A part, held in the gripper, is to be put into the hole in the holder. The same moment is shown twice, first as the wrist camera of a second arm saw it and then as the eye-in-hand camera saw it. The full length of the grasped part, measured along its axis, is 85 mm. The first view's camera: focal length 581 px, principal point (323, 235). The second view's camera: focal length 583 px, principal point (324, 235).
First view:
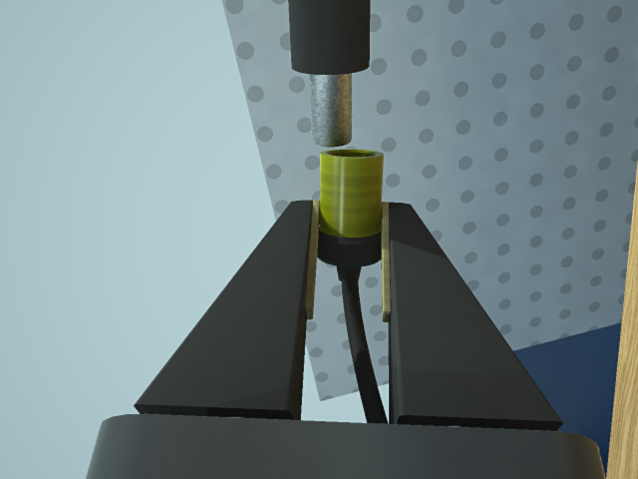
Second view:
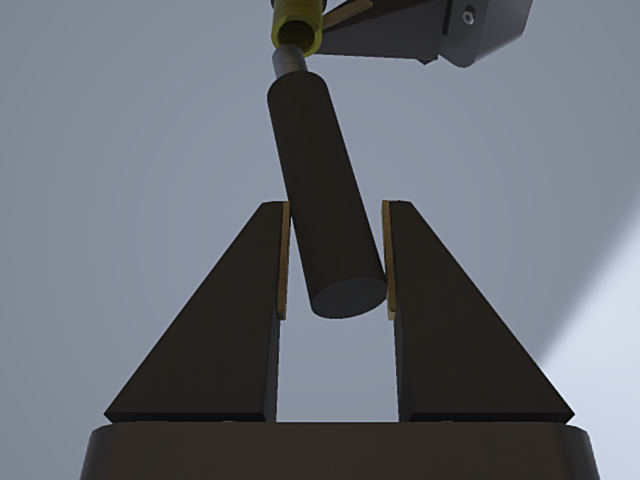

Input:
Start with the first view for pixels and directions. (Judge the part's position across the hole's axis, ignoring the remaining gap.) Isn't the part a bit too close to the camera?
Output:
No
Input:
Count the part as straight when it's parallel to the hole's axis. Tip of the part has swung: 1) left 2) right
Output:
2
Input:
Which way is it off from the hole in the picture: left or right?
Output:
Left
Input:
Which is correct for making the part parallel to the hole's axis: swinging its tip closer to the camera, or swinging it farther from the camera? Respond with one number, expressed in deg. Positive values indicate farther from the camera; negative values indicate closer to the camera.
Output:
-12
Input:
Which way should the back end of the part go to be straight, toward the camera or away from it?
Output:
Away from the camera, by 12°.
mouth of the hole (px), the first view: (352, 153)
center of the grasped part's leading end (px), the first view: (331, 140)
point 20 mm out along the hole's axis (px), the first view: (354, 65)
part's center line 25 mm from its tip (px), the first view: (329, 32)
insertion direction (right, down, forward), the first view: [-0.01, 0.96, 0.28]
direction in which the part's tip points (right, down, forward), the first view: [0.03, 0.88, 0.47]
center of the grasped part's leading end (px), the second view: (287, 56)
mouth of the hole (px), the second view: (296, 37)
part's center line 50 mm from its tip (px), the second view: (319, 180)
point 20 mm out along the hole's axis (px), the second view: (293, 80)
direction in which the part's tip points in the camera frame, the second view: [-0.20, -0.80, 0.56]
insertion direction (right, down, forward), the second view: [0.01, -0.80, 0.59]
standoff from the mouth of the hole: 2.5 mm
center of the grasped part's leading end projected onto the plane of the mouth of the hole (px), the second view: (287, 51)
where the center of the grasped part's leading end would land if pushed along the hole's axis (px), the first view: (331, 151)
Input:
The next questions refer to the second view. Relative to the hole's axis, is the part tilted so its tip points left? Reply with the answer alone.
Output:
yes
